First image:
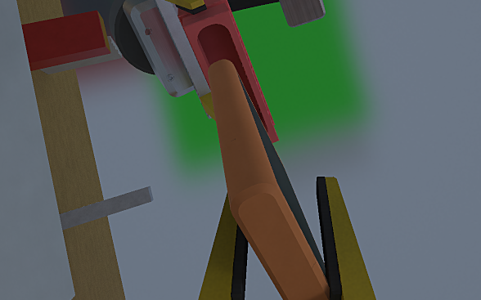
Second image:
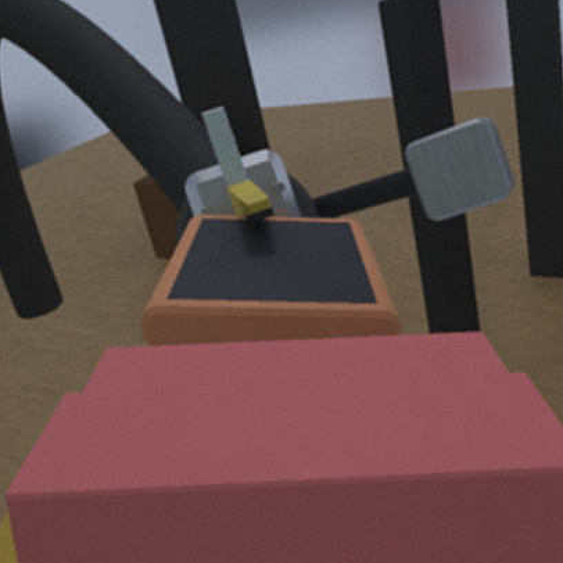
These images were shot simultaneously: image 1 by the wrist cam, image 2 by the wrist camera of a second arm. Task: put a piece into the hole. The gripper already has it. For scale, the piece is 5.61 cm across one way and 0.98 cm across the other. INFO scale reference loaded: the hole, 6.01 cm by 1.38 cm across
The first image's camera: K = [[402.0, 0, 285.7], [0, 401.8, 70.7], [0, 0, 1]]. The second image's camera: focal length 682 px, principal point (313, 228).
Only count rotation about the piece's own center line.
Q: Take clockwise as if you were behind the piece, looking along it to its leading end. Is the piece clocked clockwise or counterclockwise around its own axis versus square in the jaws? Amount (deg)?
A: counterclockwise, 21 deg
